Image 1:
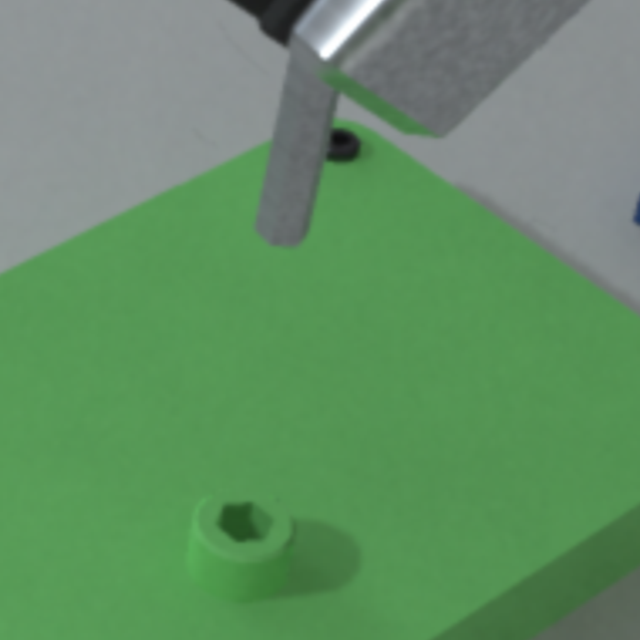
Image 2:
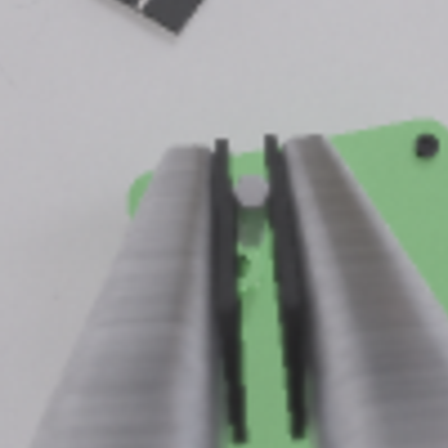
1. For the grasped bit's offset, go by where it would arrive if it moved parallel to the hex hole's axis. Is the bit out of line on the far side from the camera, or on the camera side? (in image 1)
On the far side from the camera, 3.0 mm.
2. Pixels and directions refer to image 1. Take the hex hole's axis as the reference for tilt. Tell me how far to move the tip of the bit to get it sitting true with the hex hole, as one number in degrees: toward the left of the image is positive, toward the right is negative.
-3°
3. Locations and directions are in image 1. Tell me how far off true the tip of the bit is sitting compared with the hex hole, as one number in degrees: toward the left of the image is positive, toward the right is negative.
3°
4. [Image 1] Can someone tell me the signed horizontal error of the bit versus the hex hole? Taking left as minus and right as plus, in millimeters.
-0.8 mm
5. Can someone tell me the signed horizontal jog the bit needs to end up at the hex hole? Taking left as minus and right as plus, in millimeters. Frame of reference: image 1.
+0.8 mm
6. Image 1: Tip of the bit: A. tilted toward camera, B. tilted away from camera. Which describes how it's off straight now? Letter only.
A
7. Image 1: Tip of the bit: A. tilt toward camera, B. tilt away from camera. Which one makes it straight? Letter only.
B
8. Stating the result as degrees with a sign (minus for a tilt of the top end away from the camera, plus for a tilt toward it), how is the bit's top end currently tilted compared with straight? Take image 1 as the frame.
-3°
